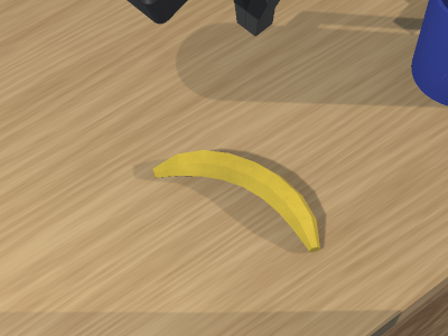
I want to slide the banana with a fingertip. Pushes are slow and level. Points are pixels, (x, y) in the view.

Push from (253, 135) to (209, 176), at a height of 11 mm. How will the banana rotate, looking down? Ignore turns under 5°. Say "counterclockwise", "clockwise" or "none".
counterclockwise
